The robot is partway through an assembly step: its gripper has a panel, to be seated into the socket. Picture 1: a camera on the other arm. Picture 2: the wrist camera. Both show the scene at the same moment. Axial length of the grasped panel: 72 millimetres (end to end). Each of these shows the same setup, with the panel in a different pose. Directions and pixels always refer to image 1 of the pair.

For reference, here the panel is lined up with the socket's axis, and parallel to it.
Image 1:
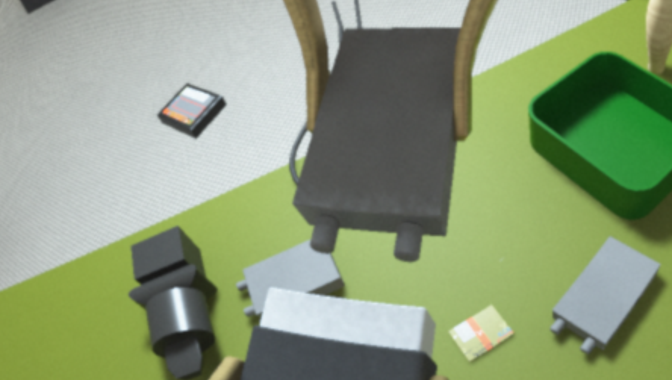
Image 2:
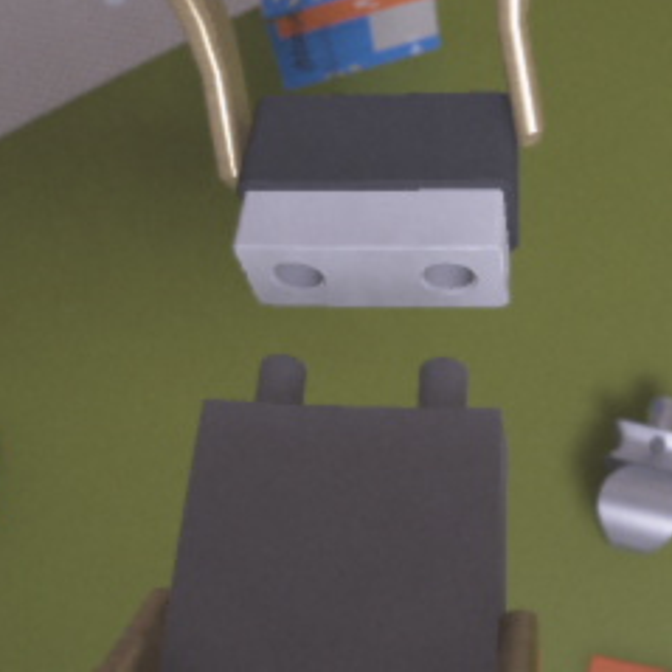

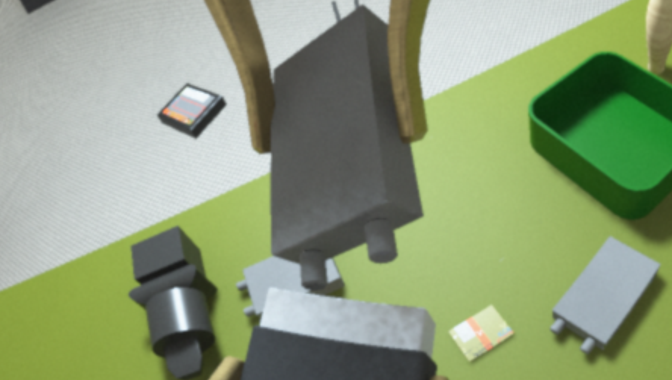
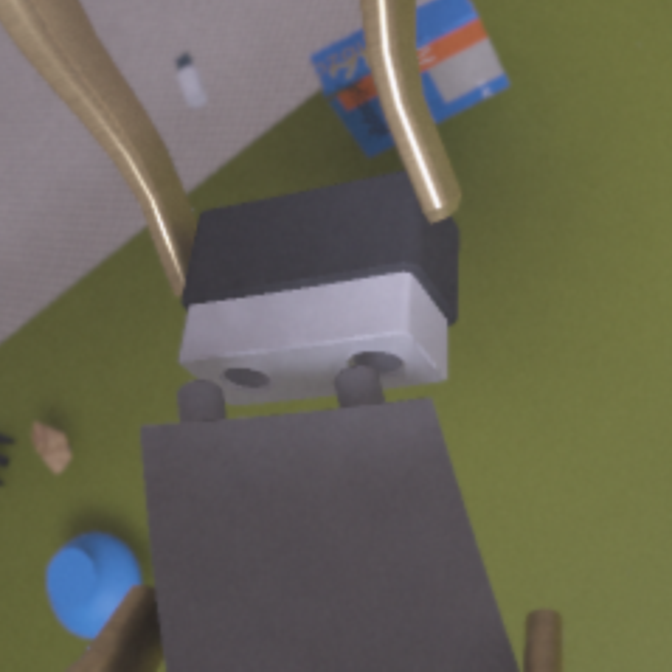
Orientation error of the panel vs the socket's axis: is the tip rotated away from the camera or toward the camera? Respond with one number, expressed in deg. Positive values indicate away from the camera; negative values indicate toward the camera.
-5
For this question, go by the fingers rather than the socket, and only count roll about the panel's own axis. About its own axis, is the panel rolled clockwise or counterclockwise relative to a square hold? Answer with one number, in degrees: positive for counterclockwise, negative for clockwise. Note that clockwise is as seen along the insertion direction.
-13
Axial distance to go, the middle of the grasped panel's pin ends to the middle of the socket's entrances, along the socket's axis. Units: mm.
5.9 mm

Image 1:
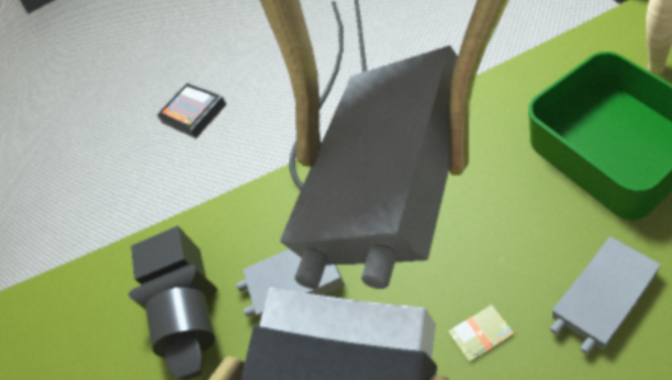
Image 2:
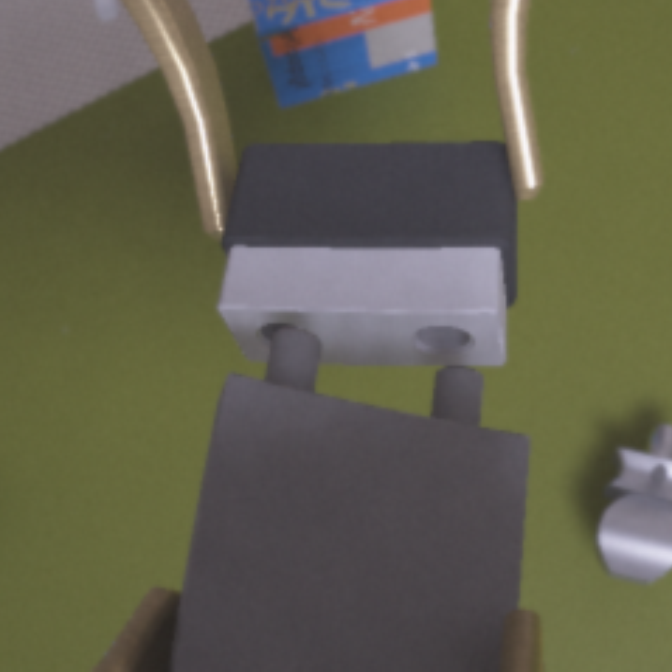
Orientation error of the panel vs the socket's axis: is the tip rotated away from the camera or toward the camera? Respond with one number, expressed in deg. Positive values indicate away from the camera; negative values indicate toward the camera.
-5
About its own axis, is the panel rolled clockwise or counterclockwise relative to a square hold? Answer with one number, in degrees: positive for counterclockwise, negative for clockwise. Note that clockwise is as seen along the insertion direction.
-24
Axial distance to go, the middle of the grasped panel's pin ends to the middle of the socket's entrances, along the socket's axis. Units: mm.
4.3 mm

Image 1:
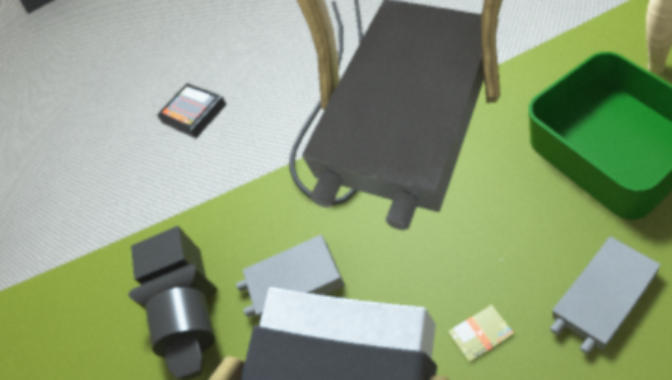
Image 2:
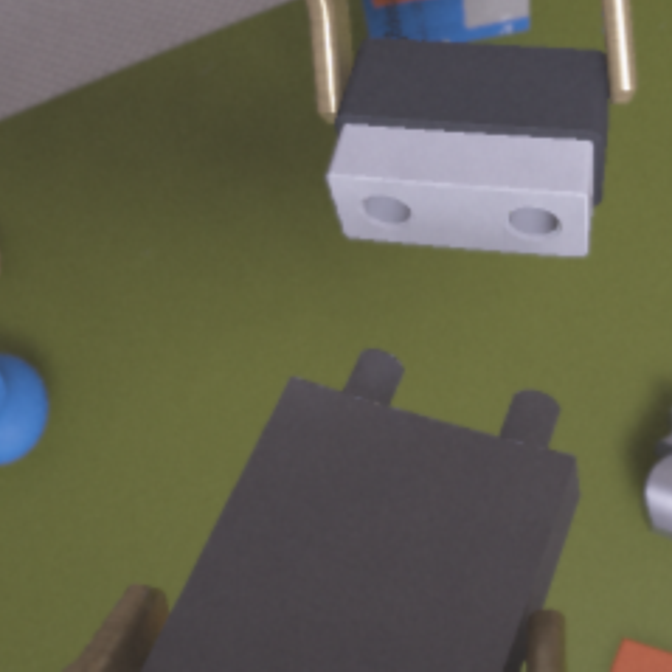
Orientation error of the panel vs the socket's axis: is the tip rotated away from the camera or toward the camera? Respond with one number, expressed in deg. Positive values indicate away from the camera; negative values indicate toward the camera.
4
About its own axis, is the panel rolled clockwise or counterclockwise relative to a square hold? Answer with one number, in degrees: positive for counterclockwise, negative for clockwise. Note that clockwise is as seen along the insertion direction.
3
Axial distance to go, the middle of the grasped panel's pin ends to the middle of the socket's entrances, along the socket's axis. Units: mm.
25.5 mm

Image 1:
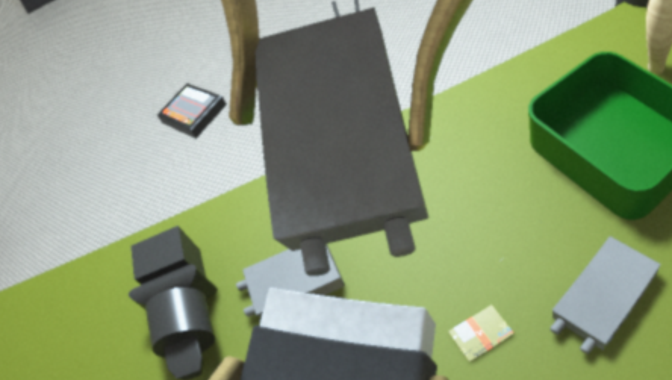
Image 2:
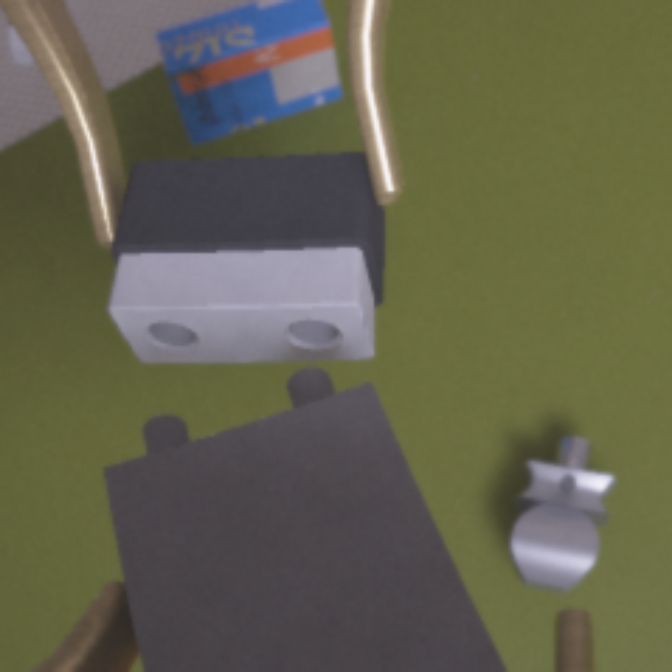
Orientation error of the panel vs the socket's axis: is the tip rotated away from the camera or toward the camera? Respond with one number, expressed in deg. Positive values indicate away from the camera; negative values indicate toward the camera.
2
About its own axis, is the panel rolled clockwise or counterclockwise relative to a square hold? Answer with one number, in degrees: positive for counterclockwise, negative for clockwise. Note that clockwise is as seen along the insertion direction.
2
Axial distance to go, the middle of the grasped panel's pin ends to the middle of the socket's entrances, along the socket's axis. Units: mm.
11.3 mm

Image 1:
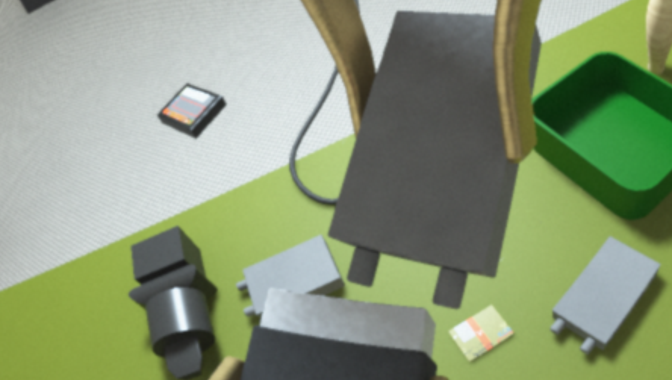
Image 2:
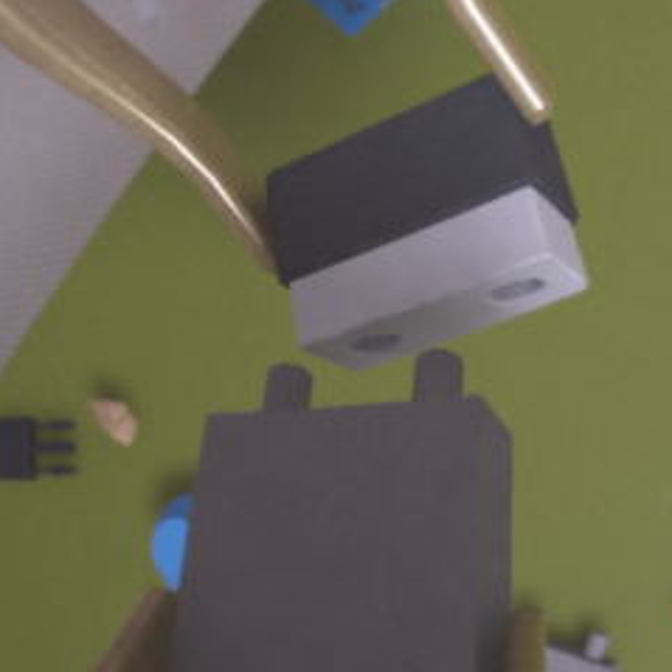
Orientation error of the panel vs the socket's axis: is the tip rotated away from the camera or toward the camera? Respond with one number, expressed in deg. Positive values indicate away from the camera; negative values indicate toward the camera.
16
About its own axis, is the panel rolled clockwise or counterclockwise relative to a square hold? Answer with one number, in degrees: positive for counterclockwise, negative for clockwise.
14
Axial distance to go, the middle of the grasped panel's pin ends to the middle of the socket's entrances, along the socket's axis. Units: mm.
3.4 mm
